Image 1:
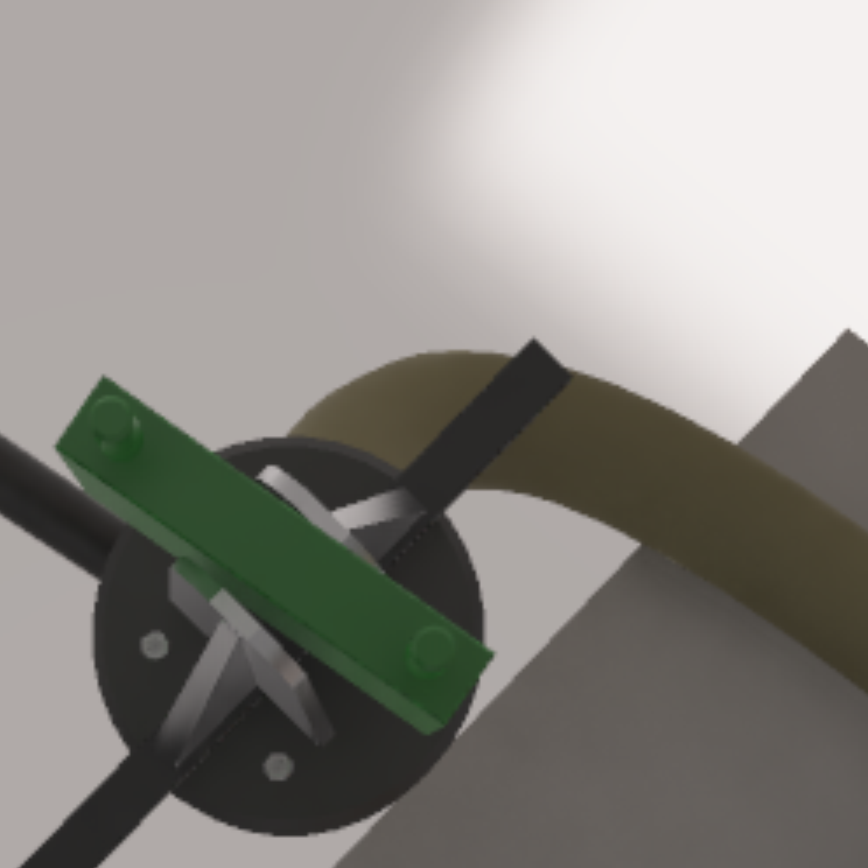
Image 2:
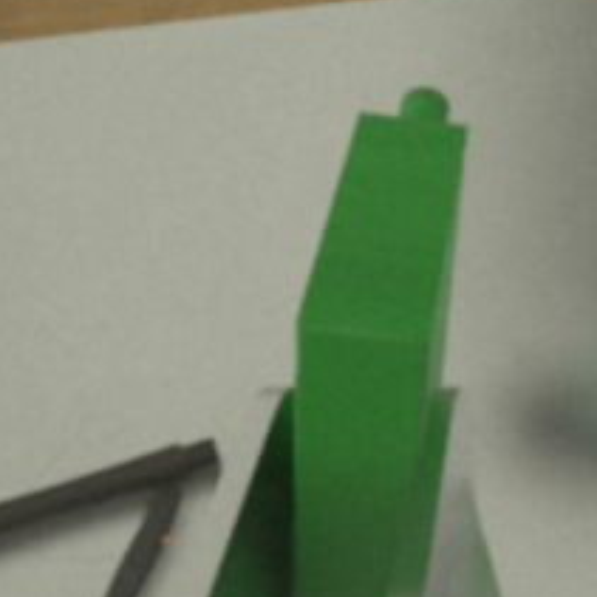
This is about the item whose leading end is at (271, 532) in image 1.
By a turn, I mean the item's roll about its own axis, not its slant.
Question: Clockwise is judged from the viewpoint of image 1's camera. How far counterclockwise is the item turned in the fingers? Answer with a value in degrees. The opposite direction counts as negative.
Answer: 9

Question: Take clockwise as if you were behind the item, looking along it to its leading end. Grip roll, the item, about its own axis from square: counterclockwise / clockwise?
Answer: clockwise

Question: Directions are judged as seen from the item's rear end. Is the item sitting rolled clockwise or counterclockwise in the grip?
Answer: clockwise

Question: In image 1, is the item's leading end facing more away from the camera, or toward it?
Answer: toward

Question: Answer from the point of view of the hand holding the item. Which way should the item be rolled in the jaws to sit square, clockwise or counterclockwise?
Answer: counterclockwise
